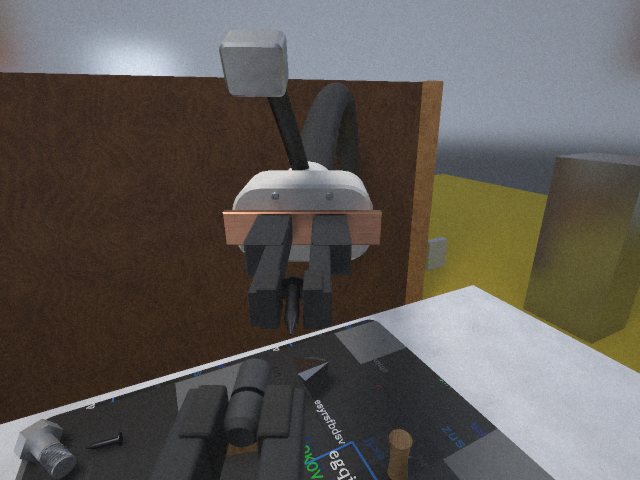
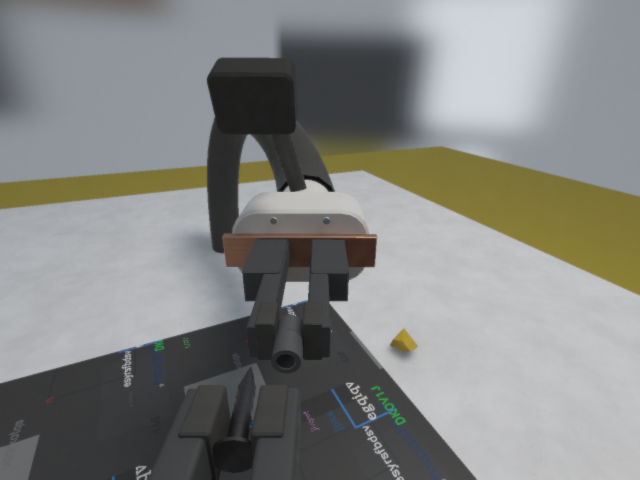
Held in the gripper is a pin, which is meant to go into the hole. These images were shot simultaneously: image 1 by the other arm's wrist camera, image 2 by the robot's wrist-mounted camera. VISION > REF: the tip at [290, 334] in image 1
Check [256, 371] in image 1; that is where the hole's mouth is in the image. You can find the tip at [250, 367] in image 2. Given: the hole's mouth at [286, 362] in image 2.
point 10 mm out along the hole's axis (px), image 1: [261, 351]
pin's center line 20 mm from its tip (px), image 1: [292, 303]
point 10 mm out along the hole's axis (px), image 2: [283, 382]
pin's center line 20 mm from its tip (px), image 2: [241, 418]
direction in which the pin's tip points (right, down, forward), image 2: [-0.05, -0.39, 0.92]
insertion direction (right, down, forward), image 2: [-0.01, -0.39, 0.92]
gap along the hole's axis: 10.4 mm
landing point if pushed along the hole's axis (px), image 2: [255, 347]
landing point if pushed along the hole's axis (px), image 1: [288, 355]

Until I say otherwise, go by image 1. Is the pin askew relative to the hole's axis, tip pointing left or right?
right

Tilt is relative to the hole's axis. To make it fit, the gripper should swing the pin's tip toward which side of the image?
Left

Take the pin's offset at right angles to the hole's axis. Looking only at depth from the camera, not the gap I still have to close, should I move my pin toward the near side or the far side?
Toward the far side.

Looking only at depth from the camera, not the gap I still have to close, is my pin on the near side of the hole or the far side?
It's on the near side.

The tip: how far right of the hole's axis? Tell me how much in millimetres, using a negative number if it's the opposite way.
9.4

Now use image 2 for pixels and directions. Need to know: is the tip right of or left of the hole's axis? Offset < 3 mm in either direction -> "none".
left
